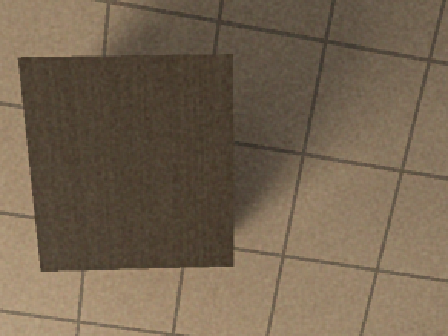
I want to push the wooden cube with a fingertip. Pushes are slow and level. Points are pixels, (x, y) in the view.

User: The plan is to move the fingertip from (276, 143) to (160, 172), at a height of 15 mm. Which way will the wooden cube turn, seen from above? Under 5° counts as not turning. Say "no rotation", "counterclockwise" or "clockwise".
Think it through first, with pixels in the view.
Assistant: In the view, it goes mostly left.
The center of mass is at (141, 172). Projected to the push's height, it's at (145, 174).
The push's line passes through the center of mass.
Pushing left, through the center of mass, slides it with almost no turn.
Answer: no rotation
